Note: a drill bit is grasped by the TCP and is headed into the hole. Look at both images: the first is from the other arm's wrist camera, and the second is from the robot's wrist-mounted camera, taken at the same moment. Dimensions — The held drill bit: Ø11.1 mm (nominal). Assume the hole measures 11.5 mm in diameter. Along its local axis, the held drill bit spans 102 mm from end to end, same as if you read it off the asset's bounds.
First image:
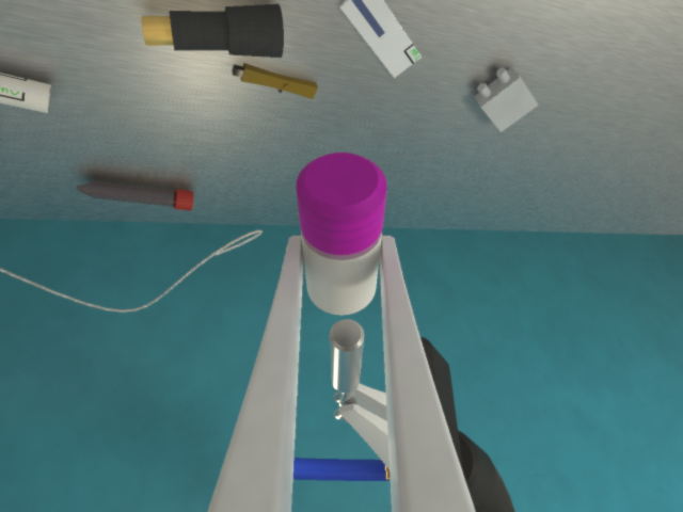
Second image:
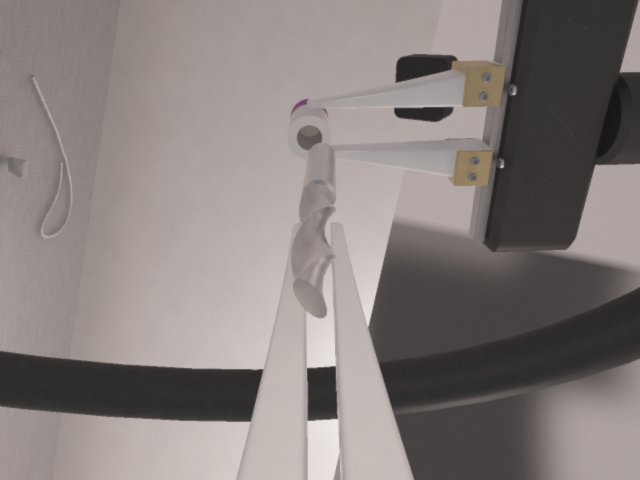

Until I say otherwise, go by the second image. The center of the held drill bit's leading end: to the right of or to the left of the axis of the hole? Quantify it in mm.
Right, 5.0 mm

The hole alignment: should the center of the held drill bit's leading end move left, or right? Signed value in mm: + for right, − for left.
-5.0

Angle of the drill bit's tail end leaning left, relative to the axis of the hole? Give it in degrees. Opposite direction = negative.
2.9

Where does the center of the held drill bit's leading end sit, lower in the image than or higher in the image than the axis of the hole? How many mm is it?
Lower, 1.6 mm

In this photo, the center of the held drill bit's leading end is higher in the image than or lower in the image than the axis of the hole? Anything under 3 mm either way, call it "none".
none
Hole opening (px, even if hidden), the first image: (341, 284)
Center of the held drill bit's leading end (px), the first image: (346, 333)
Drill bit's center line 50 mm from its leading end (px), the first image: (345, 383)
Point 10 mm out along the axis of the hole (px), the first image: (341, 301)
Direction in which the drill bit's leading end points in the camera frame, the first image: [0.00, -0.53, -0.85]
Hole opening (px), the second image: (309, 138)
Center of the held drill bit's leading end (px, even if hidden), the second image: (322, 155)
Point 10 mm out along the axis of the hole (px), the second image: (309, 144)
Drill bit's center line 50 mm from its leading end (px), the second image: (318, 202)
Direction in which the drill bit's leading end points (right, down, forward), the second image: [0.03, -0.46, 0.89]
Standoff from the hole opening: 21.6 mm
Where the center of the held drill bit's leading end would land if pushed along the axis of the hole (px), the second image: (320, 141)
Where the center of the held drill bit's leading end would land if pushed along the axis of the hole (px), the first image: (347, 299)
